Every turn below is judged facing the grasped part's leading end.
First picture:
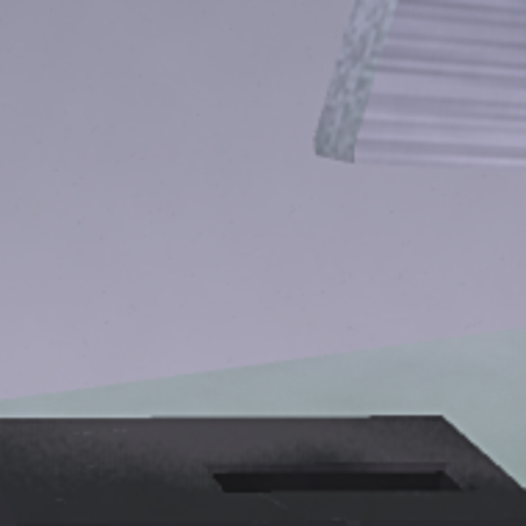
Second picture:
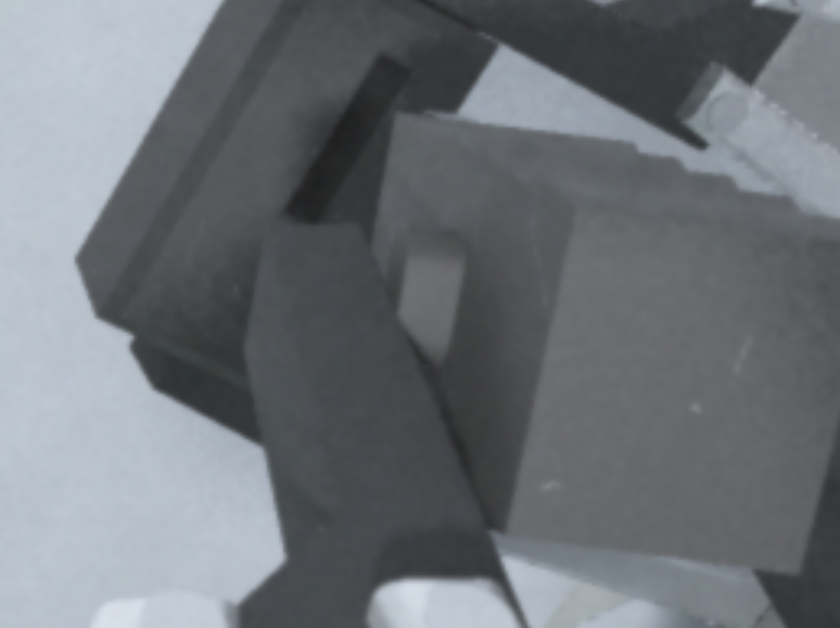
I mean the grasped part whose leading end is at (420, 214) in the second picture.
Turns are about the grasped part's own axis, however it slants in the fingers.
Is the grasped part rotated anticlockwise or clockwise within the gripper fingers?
anticlockwise
